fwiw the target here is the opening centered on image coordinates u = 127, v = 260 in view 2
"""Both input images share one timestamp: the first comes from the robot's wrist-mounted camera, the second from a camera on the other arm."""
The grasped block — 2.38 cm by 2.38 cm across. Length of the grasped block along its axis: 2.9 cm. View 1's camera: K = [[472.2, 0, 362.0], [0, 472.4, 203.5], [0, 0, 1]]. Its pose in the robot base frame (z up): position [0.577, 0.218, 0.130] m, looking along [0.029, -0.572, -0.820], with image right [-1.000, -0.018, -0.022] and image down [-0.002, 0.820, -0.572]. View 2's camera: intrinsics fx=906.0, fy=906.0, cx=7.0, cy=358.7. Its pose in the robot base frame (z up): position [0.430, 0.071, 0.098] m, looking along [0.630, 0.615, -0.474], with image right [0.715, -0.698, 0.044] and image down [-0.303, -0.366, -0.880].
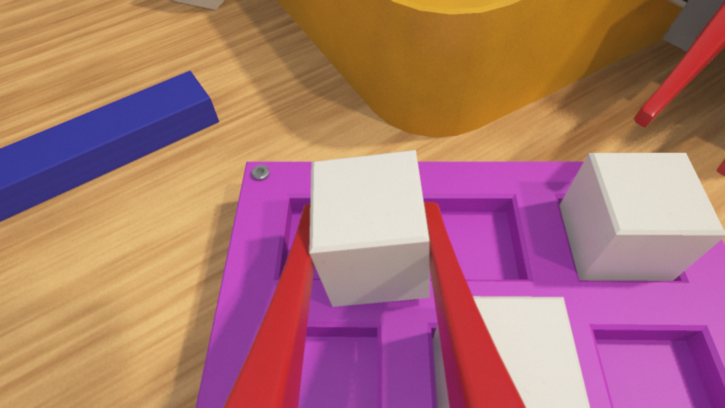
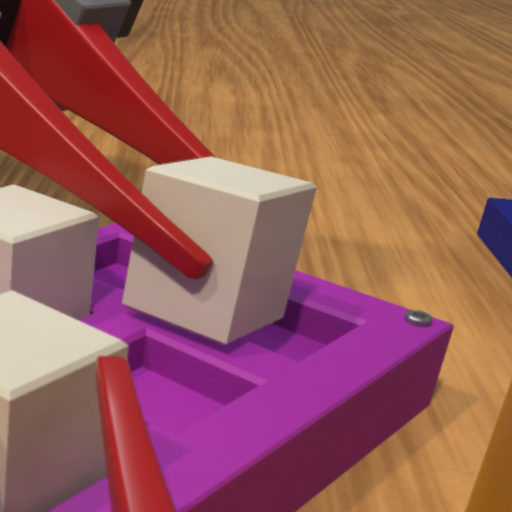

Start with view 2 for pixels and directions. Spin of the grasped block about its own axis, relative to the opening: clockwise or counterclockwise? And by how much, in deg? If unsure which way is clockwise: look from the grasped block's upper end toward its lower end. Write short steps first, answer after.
Across its lower end, its midline runs from (156, 296) to (251, 332)
Matched to the opening, that would run from (158, 296) to (249, 333)
So it's rolled about 4° counterclockwise
So: 4 degrees counterclockwise
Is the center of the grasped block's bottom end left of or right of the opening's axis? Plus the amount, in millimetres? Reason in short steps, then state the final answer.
Lower end at (202, 314), opening at (127, 260)
Gap along the axis ≈ 1.3 mm
Pushed straight in, it lands at (201, 319)
Its miss has a component of 81.1 px right
Scale that way ≈ 4.65 px/mm
Offset = 81.1 / 4.65 = 17.4 mm
So: 17.4 mm right
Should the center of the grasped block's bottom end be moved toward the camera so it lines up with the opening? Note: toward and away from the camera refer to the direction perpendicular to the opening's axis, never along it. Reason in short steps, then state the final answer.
View 2: lower end at (202, 314), opening at (127, 260)
View 1: lower end at (377, 260), opening at (320, 380)
Let g be the gap along the axis, d the offset away from view 2's camera, and s the offset to the right in view 2
s ≈ 17.4 mm
In view 2 it looks -9.1 mm out along the axis: 0.93 g + 0.37 d - 0.02 s = -9.1
In view 1 it looks 23.9 mm across the axis (right is positive): -0.98 d - 0.18 s = 23.9
Solving: g = 1.6 mm, d = -27.6 mm
So: no
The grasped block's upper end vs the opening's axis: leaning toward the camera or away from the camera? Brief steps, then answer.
If it were straight, the grasped block would be seen about 66° from end-on
It's seen about 71° from end-on
Its upper end leans 71 - 66 = 5° away from the camera, so its lower end points toward the camera
So: away
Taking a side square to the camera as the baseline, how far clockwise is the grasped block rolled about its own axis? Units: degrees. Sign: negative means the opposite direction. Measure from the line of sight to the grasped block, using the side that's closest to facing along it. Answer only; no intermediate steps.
26
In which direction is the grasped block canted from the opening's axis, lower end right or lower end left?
left
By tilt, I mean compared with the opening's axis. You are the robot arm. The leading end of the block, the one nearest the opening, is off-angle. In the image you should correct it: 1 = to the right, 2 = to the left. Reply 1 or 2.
1
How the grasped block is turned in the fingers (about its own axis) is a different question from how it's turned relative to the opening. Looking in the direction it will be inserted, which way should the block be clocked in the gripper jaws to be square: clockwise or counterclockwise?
Clockwise
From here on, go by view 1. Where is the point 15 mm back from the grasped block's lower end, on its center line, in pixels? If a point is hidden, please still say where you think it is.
(372, 230)
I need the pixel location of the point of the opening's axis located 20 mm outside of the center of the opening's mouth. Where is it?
(310, 352)
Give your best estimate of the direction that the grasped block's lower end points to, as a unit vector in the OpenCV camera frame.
[0.12, 0.57, 0.81]
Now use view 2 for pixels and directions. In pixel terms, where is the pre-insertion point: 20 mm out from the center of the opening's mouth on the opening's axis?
(137, 177)
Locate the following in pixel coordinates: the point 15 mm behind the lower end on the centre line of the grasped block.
(218, 243)
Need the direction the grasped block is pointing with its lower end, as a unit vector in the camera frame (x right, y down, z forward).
[-0.11, 0.90, 0.41]
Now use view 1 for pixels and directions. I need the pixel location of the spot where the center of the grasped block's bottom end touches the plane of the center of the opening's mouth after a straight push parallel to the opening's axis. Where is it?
(377, 263)
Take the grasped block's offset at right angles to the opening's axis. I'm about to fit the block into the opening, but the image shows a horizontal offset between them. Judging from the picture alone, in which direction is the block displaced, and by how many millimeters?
Right, 16.9 mm.
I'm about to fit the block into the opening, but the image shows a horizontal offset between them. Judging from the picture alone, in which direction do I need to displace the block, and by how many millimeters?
Left, 16.9 mm.
